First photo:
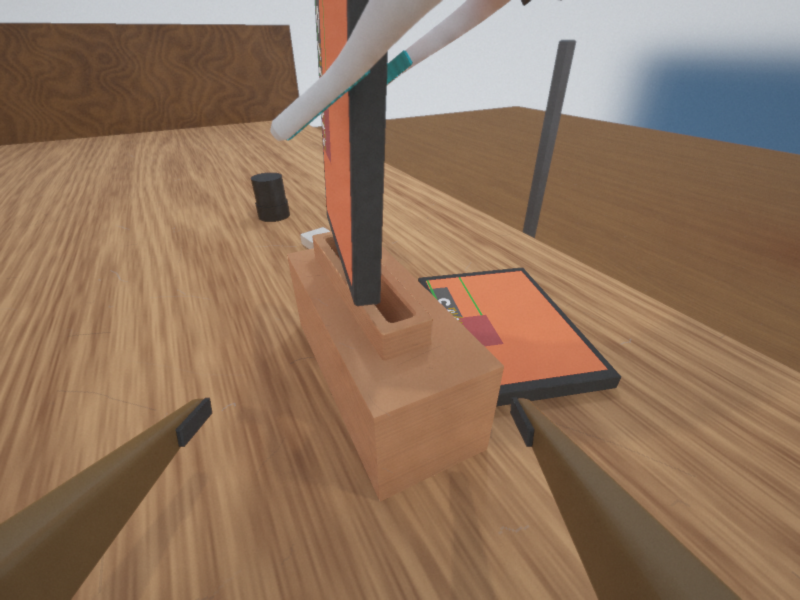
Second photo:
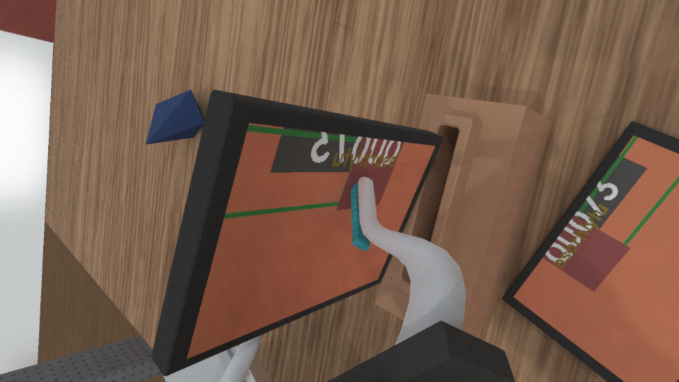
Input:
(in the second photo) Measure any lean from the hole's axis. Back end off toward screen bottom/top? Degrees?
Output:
Toward screen bottom, 2°
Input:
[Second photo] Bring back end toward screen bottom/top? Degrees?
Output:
Toward screen top, 2°
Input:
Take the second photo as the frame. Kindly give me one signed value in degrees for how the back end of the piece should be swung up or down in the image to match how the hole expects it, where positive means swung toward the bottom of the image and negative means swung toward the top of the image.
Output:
-2°
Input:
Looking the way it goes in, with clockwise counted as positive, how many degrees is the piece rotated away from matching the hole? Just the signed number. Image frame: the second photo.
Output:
+11
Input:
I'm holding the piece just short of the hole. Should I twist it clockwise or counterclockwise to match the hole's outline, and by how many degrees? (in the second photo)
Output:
Counterclockwise, 11 degrees.
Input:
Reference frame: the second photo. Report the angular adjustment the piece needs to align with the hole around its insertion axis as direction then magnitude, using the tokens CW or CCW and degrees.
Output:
CCW 11
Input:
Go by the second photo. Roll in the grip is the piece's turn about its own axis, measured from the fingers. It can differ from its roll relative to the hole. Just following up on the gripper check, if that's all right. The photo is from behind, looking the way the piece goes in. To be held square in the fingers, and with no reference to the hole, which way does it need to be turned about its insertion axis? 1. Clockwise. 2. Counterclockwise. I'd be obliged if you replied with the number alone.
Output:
1
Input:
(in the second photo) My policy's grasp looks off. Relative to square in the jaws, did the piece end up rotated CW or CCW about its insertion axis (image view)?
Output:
CCW
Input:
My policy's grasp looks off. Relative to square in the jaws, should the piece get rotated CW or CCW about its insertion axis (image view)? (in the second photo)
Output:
CW
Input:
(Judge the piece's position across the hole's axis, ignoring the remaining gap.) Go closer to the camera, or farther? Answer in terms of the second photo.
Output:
Closer.
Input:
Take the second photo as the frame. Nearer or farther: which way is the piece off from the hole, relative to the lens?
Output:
Farther
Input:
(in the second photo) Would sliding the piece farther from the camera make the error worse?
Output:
Yes
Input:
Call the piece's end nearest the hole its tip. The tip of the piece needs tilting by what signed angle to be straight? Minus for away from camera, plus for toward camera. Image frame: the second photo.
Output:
+3°
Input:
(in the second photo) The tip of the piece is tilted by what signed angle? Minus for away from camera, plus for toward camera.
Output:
-3°
